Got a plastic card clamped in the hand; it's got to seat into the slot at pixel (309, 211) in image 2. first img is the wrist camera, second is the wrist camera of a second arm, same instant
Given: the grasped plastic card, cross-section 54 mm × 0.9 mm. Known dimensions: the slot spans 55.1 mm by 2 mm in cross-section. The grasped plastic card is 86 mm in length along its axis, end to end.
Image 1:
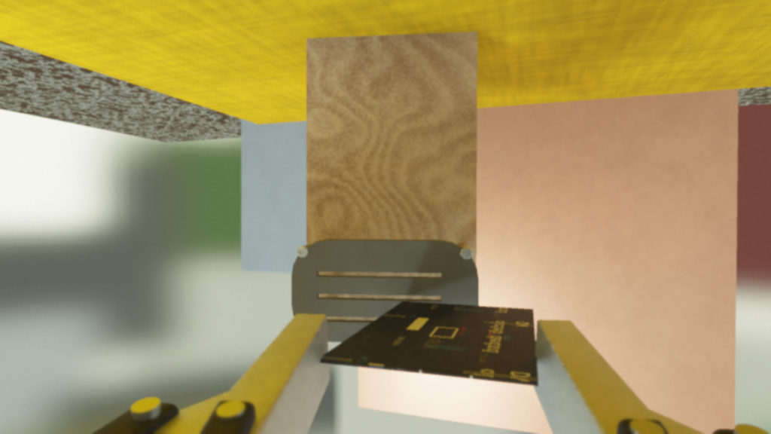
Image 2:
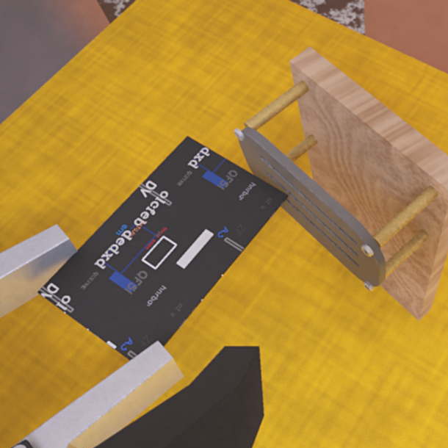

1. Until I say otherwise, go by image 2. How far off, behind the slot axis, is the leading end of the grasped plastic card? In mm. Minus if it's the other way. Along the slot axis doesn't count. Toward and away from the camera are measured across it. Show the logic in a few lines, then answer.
Tip at (236, 165), slot at (309, 211)
Gap along the axis ≈ 6.9 mm
Pushed straight in, it lands at (249, 155)
Its miss has a component of 11.1 px away from the viewer
Scale that way ≈ 0.61 px/mm
Offset = 11.1 / 0.61 = 18.2 mm
So: 18.2
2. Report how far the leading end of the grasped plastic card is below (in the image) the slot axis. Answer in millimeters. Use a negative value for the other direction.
-32.8
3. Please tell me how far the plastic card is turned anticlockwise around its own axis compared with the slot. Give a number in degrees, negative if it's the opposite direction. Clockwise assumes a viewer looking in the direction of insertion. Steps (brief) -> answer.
Across its tip, its midline runs from (190, 137) to (285, 193)
Matched to the slot, that would run from (190, 137) to (285, 193)
So it's rolled about 0°
So: 0
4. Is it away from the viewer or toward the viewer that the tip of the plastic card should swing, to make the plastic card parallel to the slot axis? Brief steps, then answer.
If it were straight, the plastic card would be seen about 78° from end-on
It's seen about 71° from end-on
Its rear end leans 78 - 71 = 7° toward the viewer, so its tip points away from the viewer
So: Toward
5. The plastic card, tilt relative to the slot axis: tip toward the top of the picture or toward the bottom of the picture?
Up
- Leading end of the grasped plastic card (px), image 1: (465, 305)
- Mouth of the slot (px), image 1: (378, 297)
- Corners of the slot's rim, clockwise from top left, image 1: (317, 293), (440, 296), (440, 301), (317, 298)
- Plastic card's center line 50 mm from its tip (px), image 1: (444, 335)
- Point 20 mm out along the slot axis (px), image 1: (372, 306)
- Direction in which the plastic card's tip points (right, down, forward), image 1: [0.30, -0.01, 0.95]
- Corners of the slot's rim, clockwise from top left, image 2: (265, 170), (356, 253), (356, 256), (266, 173)
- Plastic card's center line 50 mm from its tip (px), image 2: (155, 255)
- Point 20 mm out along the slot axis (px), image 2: (272, 243)
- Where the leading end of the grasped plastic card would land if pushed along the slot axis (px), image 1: (464, 302)
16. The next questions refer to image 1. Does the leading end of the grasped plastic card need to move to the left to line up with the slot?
Yes
